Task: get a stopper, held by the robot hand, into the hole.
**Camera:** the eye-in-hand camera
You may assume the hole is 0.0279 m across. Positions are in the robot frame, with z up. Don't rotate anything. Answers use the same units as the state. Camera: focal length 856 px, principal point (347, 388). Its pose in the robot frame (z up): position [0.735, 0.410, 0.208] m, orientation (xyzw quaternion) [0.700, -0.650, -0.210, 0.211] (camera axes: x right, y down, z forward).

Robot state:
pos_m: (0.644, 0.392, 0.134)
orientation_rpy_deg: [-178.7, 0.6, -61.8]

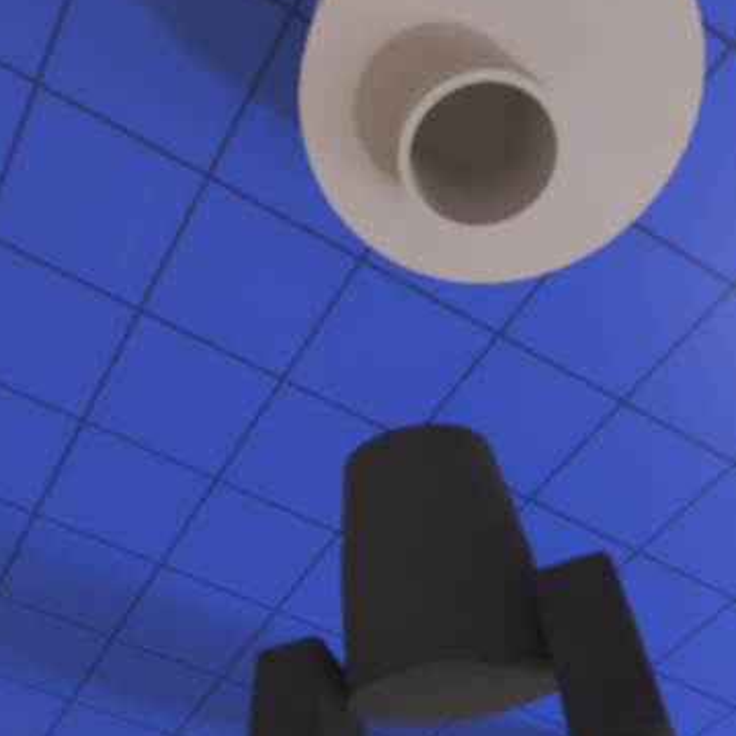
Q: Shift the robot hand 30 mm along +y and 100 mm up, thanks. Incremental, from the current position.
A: (0.000, 0.030, 0.100)
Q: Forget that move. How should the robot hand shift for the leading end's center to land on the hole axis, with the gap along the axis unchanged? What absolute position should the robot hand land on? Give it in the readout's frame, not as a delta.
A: (0.673, 0.380, 0.134)
